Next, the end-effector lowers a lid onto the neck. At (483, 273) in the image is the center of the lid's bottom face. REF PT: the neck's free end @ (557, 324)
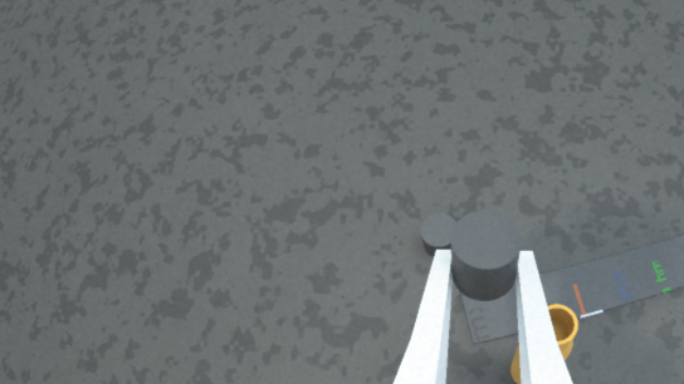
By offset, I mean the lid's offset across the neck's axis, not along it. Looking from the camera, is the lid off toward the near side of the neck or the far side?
Far side
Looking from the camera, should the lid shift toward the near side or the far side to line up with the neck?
Near side
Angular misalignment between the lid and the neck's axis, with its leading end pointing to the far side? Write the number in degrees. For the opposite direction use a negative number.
-11
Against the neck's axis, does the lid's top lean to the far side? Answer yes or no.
Yes
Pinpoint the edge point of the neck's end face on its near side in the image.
(552, 344)
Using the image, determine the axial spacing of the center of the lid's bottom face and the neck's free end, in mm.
17
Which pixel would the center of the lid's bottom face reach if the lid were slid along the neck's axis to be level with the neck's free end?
(483, 290)
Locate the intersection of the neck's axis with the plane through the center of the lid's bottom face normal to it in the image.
(564, 310)
